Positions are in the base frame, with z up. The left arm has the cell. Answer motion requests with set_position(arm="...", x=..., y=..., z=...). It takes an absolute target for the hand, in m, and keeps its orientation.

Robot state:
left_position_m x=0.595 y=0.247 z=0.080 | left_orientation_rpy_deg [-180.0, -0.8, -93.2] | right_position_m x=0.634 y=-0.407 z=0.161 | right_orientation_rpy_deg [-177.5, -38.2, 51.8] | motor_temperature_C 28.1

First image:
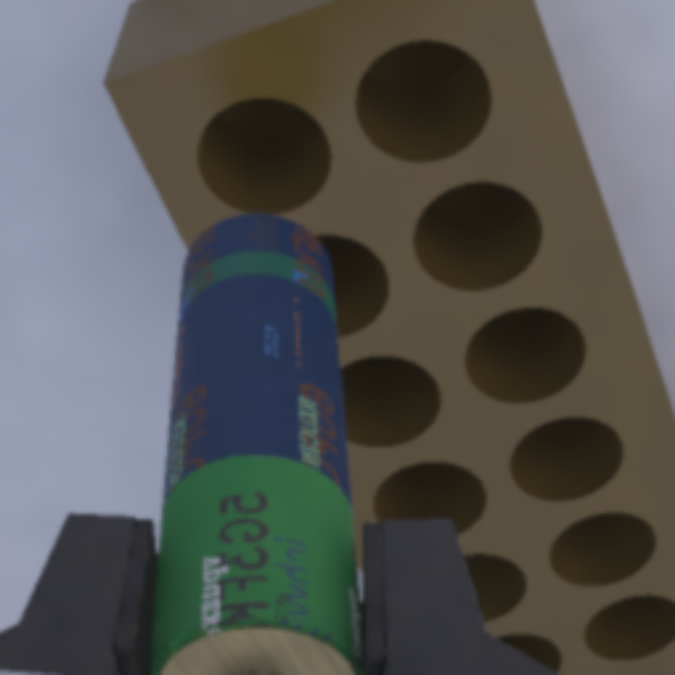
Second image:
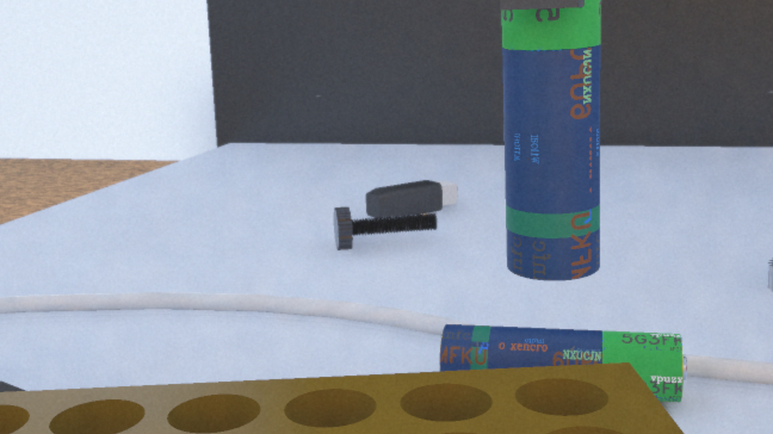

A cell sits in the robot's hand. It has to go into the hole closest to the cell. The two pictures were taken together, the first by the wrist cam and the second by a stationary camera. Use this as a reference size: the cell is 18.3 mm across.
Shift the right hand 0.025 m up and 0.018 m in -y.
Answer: set_position(arm="right", x=0.634, y=-0.425, z=0.186)
